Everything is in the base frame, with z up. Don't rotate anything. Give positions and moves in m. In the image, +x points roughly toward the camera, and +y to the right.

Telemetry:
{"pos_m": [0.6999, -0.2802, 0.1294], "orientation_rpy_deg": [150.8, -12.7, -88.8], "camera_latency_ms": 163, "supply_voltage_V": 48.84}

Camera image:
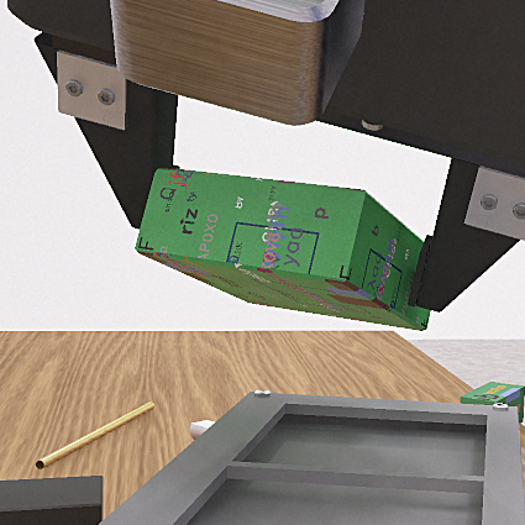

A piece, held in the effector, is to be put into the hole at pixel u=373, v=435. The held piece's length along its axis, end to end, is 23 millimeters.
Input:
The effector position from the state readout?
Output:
[0.6999, -0.2802, 0.1294]
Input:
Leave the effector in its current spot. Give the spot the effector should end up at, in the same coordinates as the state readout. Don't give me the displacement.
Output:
[0.6999, -0.2802, 0.1294]
